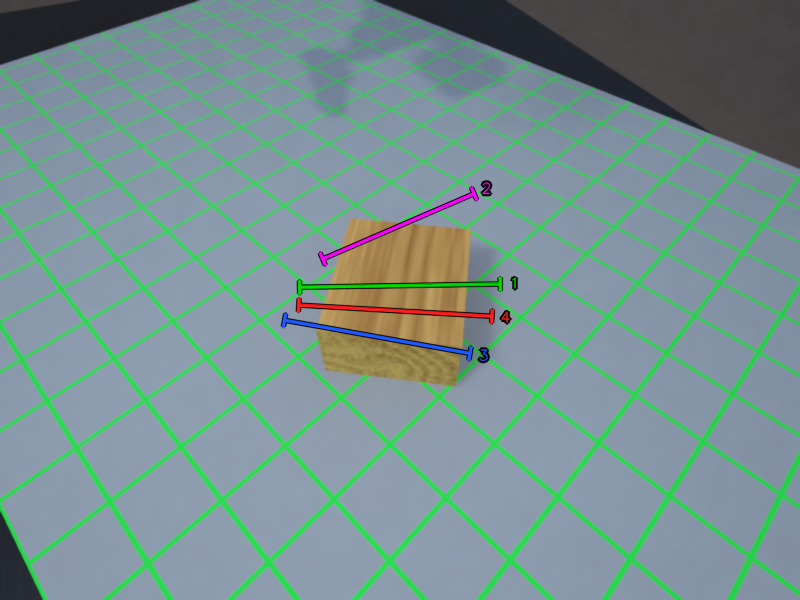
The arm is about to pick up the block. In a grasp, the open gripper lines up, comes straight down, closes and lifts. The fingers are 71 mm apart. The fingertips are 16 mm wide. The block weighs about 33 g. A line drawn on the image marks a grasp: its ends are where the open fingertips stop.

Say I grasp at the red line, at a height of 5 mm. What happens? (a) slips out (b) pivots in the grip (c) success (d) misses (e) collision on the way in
c

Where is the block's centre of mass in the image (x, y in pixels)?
(400, 298)
